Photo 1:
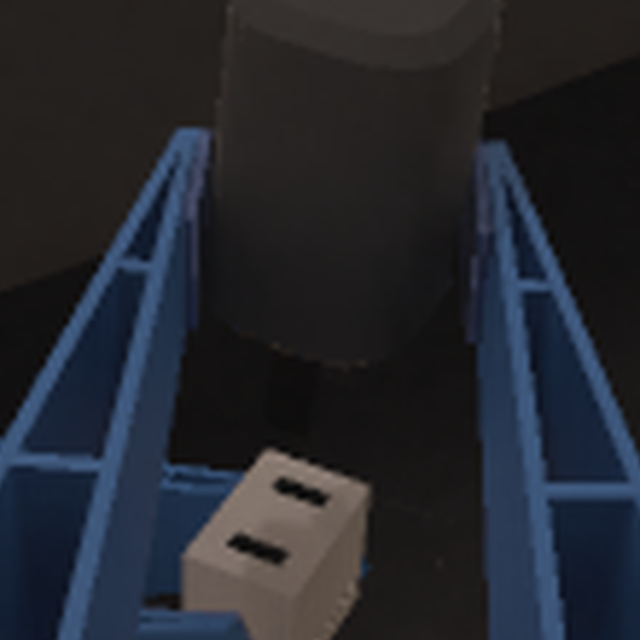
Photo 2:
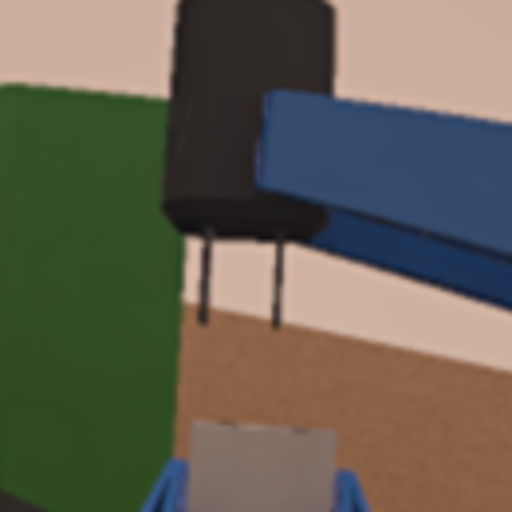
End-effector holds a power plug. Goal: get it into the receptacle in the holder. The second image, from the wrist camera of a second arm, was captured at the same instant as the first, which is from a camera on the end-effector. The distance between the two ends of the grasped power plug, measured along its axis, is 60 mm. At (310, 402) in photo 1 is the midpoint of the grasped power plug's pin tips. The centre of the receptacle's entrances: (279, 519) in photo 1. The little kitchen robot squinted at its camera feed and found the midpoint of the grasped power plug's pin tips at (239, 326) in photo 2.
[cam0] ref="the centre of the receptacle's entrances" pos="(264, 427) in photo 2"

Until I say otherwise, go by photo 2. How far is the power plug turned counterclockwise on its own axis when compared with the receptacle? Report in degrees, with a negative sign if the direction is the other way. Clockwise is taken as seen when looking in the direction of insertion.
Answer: -1
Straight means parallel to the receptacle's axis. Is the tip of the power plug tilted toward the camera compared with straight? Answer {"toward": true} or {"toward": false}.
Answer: {"toward": true}
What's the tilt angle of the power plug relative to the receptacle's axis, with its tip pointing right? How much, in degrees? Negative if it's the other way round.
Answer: 0
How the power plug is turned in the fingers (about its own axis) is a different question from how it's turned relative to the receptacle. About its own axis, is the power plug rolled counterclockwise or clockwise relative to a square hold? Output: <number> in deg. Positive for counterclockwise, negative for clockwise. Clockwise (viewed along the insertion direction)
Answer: -24
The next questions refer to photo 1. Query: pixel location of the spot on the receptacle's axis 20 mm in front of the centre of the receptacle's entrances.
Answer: (288, 407)
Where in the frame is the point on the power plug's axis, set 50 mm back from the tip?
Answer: (360, 61)
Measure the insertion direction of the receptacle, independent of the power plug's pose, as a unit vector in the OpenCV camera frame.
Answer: [-0.05, 0.89, 0.45]
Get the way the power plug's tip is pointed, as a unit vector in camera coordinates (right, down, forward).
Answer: [-0.10, 0.88, 0.47]
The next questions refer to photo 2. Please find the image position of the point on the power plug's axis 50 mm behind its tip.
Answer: (254, 57)
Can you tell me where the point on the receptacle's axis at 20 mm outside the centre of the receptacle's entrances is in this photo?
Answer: (271, 311)
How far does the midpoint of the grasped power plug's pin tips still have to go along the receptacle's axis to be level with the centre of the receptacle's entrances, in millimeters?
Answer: 17.1 mm
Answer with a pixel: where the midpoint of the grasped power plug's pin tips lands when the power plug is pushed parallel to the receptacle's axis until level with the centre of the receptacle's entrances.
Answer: (233, 425)
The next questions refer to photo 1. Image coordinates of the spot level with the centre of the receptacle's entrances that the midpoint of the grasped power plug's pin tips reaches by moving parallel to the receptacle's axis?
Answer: (302, 497)
